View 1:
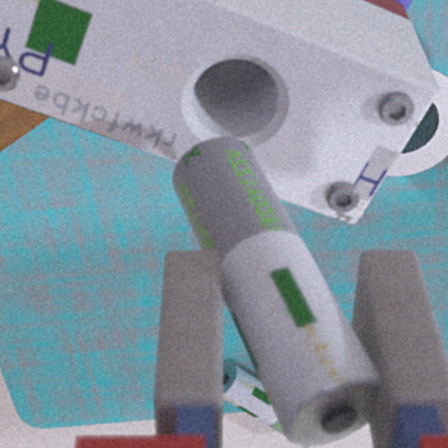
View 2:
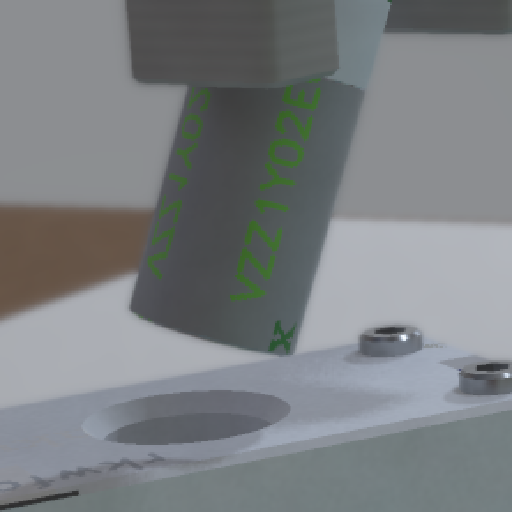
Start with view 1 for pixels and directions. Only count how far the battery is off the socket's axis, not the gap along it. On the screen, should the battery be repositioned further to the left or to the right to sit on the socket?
It should be repositioned further to the right.
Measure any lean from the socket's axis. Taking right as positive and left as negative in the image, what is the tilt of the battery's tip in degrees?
-19°
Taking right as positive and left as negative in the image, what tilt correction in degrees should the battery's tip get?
19°
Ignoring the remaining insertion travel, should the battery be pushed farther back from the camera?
No.
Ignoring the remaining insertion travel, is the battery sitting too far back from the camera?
Yes.
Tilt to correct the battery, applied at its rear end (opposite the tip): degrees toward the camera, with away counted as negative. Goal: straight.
10°
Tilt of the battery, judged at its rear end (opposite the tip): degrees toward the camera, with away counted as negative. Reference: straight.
-10°
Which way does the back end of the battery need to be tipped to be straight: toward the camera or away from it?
The back end needs to be tipped toward the camera.
